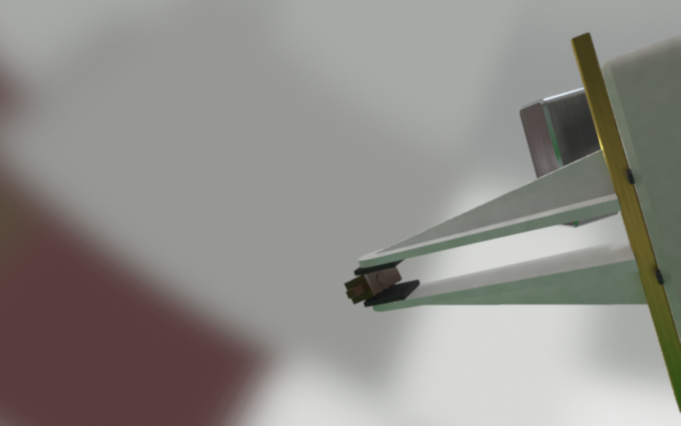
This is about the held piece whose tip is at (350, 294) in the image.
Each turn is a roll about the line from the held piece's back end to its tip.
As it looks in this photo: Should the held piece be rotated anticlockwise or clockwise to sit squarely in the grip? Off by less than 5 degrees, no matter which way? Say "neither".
clockwise
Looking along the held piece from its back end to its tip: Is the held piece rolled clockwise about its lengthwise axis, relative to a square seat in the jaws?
yes
